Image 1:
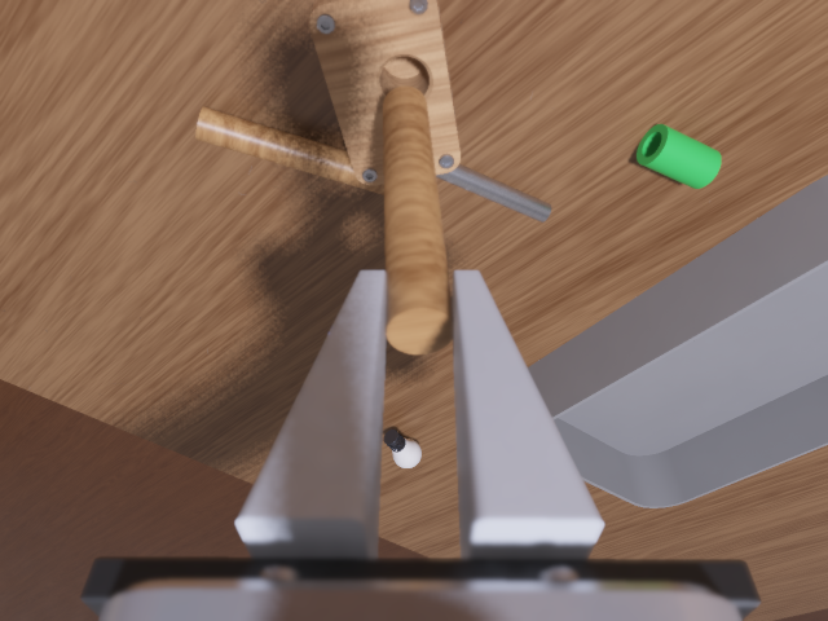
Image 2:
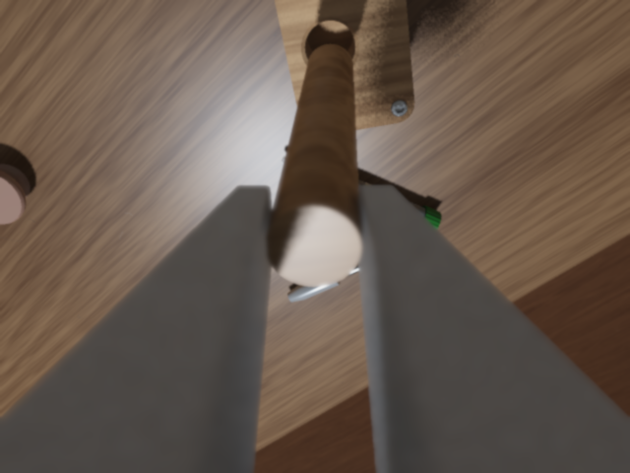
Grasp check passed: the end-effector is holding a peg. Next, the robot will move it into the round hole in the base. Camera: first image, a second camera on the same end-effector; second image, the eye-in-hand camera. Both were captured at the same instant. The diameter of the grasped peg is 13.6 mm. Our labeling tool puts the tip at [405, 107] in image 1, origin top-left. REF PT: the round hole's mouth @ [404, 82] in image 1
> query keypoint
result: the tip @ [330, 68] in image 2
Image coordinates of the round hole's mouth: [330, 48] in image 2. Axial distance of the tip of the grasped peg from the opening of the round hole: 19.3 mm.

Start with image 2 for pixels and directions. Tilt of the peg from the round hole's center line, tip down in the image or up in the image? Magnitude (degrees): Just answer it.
Up, 1°
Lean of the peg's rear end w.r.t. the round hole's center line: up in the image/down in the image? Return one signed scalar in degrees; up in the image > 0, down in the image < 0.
-1
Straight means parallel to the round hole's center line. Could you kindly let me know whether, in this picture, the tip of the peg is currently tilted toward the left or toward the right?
The tip is tilted toward the right.
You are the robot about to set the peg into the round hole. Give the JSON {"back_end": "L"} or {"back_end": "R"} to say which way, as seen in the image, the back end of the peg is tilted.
{"back_end": "L"}
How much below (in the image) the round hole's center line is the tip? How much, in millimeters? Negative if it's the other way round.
1.3
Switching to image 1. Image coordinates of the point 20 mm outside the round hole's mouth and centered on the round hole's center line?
[405, 112]
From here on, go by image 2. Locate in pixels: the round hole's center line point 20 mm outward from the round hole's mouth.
[330, 64]
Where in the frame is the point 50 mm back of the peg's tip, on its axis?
[324, 132]
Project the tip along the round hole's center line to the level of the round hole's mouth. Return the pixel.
[330, 52]
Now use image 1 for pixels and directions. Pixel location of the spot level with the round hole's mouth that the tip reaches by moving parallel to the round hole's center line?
[404, 78]
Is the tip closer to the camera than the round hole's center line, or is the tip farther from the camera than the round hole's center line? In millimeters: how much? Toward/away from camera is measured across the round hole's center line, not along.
Closer, 1.3 mm
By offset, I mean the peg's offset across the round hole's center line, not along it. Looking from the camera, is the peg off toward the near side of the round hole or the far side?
Near side
